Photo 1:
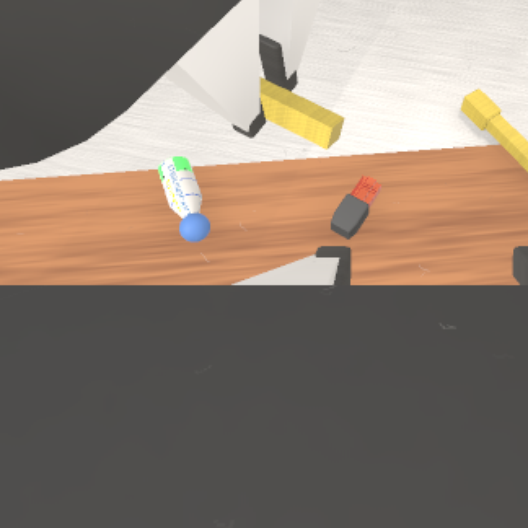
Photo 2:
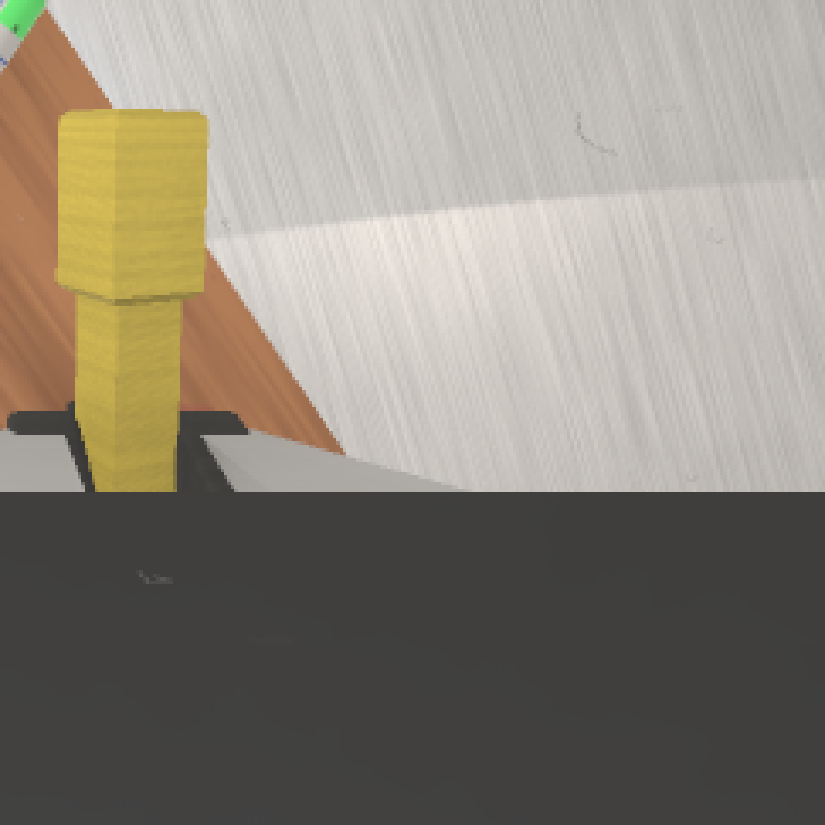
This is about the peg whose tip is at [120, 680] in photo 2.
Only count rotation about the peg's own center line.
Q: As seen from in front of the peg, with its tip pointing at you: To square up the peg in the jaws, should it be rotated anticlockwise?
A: Yes
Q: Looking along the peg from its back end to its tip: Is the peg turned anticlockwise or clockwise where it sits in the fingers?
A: Anticlockwise
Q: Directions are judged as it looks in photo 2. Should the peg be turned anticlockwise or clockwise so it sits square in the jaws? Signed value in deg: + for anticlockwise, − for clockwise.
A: -26
